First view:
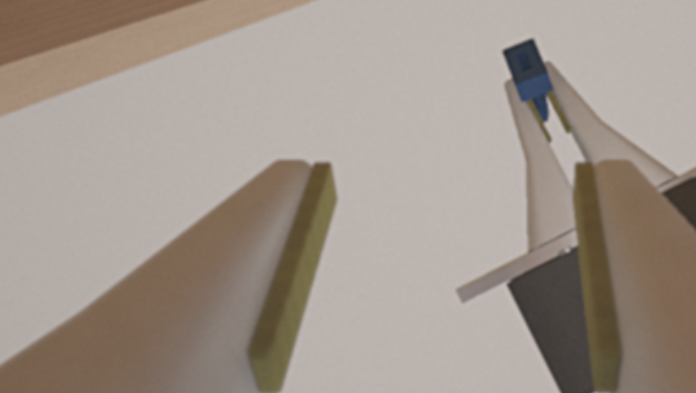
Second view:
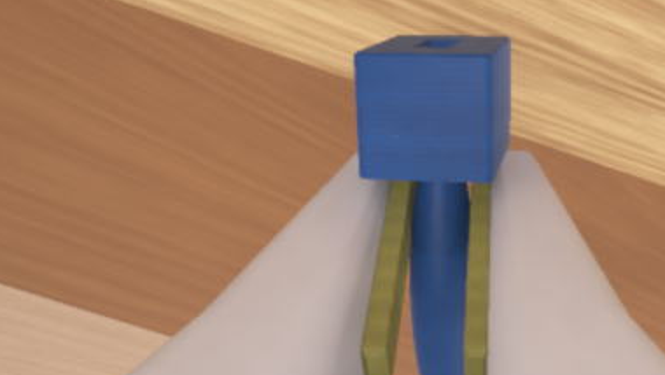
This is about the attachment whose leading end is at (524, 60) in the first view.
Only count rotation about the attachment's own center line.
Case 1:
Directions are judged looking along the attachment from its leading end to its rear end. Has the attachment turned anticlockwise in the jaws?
no
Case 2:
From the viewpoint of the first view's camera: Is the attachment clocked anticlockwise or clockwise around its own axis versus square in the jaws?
clockwise
